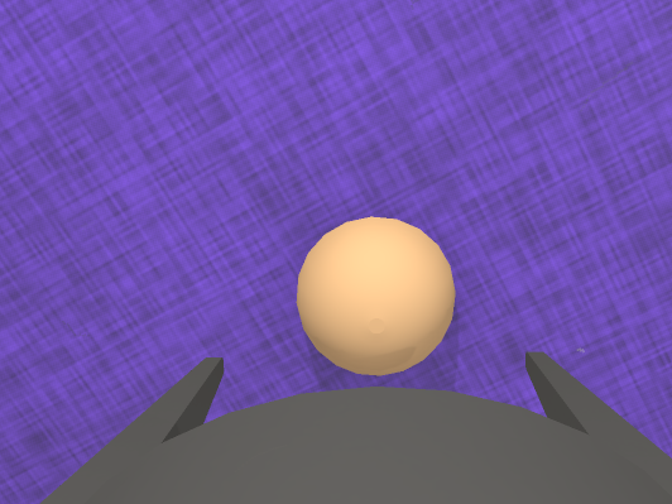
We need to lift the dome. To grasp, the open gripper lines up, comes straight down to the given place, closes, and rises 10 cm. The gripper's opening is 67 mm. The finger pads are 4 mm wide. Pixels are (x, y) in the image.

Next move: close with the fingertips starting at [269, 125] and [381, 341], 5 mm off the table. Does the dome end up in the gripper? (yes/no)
no
